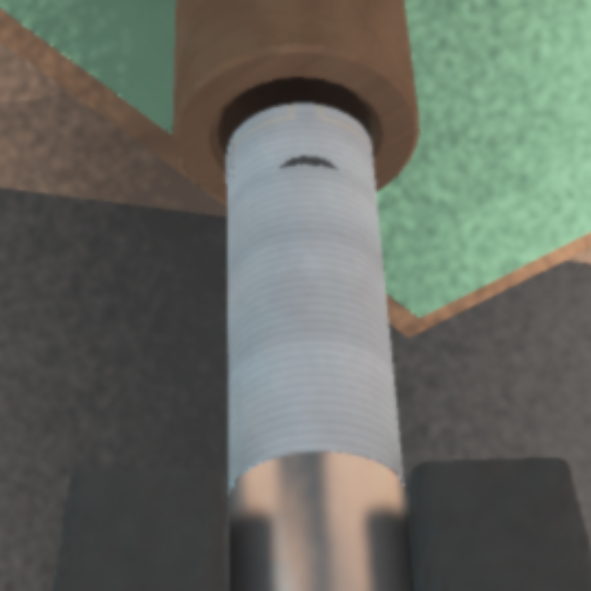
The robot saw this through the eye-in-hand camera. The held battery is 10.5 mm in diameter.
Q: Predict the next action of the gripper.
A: It's lined up and straight, so slide it straight in.
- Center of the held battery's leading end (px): [299, 151]
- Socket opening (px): [295, 139]
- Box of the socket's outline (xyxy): [218, 83, 374, 190]
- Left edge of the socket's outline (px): [218, 142]
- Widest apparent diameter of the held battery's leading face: 139 px
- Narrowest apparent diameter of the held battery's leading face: 94 px
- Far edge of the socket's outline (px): [298, 190]
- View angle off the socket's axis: 47 deg
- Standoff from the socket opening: 1 mm
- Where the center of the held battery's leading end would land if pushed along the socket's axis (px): [298, 136]
